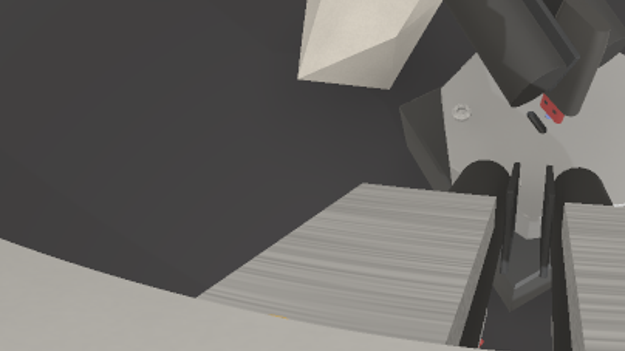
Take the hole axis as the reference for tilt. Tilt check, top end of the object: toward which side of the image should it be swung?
Left

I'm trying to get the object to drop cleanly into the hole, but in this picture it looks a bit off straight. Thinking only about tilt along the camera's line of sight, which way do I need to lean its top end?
Toward the camera

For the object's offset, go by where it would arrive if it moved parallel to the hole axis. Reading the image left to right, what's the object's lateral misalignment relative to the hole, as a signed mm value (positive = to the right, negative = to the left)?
+3.4 mm

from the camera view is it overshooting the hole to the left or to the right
to the right

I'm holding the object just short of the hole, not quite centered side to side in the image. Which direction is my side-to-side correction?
Leftward.

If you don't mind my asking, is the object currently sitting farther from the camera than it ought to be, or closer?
closer

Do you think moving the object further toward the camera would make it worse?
Yes

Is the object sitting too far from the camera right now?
No
